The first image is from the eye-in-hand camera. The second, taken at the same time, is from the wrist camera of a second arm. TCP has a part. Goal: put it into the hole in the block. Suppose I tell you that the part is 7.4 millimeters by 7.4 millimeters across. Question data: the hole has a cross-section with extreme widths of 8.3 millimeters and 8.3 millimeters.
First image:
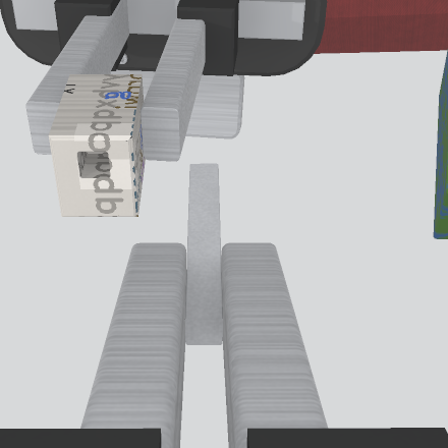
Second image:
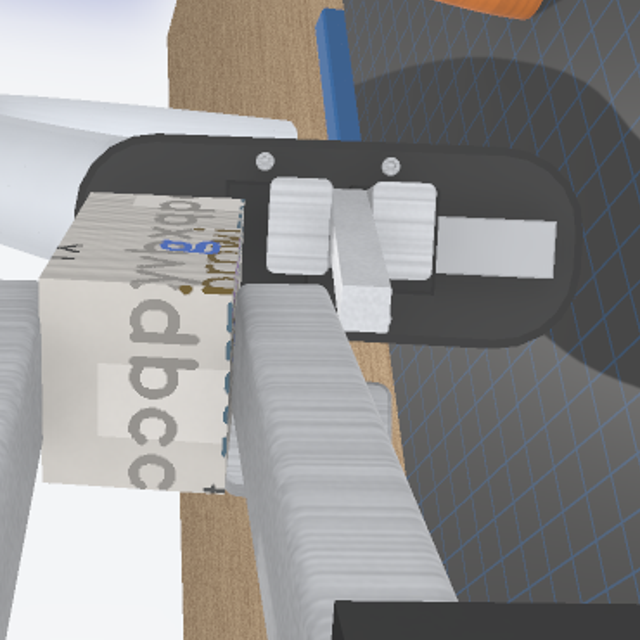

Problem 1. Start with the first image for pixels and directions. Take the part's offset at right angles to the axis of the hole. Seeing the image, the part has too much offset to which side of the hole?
The right
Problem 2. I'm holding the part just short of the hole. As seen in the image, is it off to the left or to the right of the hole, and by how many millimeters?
To the right, 29.2 mm
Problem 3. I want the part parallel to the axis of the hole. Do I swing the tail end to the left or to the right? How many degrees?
right, 0.1°
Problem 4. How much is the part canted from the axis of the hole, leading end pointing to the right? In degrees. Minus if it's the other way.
0.1
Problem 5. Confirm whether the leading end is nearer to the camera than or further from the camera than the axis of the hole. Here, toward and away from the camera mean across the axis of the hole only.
nearer
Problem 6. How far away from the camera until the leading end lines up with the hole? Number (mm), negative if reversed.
5.5
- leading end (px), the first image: (204, 176)
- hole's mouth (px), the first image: (94, 165)
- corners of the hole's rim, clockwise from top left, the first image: (76, 151), (108, 151), (110, 178), (80, 178)
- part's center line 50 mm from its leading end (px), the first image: (204, 305)
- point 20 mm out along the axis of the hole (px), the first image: (84, 207)
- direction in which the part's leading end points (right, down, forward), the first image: [0.00, -0.64, 0.77]
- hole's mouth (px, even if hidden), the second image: (166, 309)
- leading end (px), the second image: (365, 309)
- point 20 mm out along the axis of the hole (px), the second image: (178, 267)
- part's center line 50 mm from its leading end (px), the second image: (348, 218)
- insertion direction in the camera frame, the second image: [-0.10, 0.35, -0.93]
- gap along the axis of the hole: 7.3 mm
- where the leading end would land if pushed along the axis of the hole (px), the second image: (368, 326)
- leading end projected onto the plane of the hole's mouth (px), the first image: (204, 161)
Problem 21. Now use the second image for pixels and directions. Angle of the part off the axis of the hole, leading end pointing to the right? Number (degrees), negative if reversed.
0.1
